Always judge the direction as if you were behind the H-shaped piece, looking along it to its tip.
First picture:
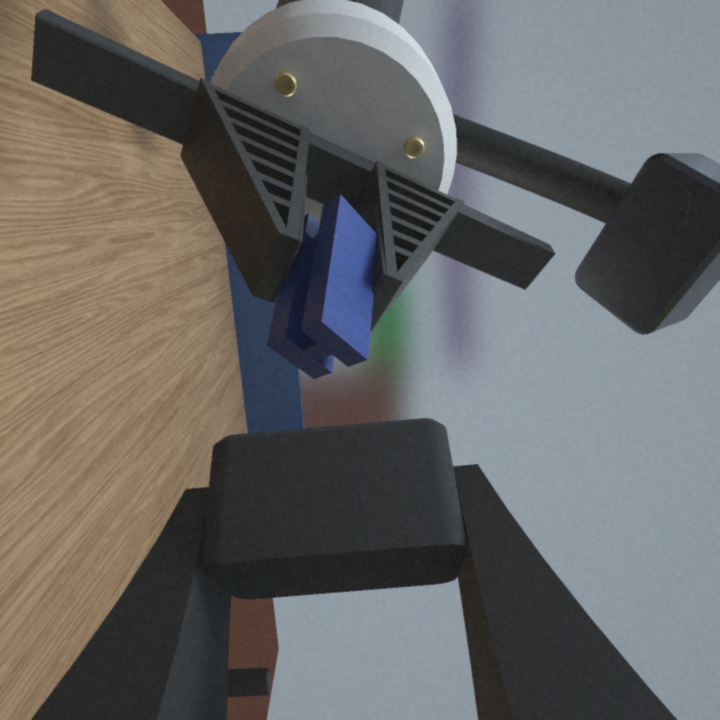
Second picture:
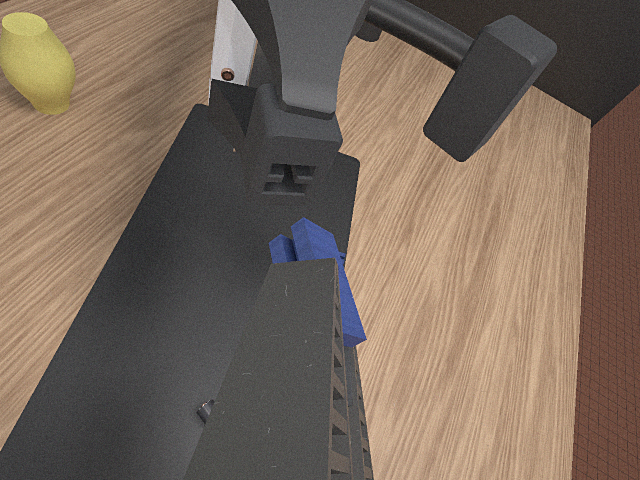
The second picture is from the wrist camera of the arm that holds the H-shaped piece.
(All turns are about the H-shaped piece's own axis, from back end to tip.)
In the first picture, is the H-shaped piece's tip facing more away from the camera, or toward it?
Toward
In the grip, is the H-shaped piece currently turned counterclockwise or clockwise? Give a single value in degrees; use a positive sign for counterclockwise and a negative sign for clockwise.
27
